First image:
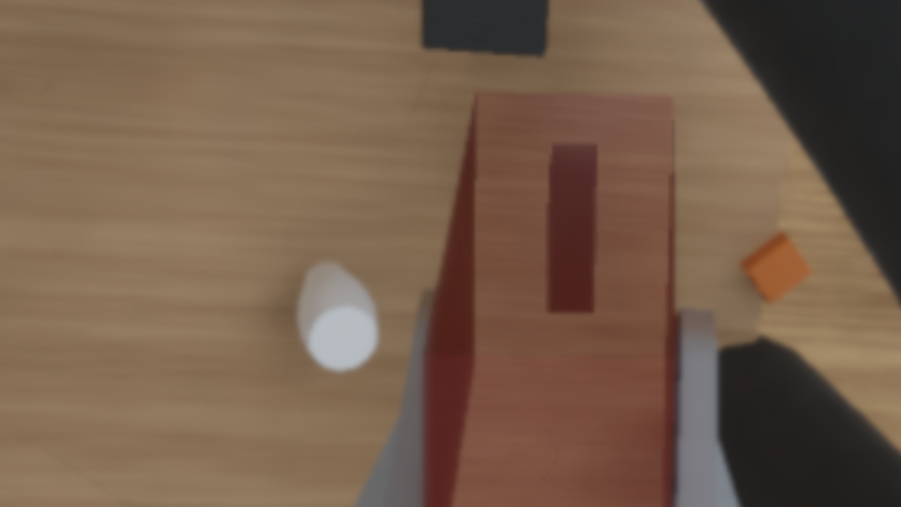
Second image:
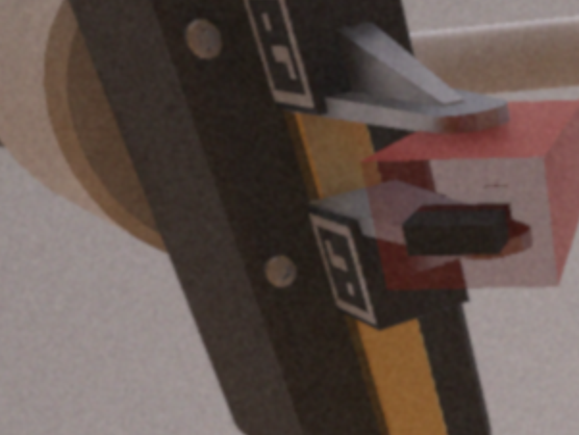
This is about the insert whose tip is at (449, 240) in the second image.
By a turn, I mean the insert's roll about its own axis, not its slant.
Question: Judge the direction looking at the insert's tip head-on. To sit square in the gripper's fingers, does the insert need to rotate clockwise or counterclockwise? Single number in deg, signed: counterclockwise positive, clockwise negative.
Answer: 3
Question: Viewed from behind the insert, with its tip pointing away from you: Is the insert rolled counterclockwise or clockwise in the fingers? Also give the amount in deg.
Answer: Counterclockwise, 3°
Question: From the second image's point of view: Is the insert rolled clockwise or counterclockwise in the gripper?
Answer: Clockwise
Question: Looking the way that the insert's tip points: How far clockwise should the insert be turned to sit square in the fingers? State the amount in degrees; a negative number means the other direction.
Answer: 3
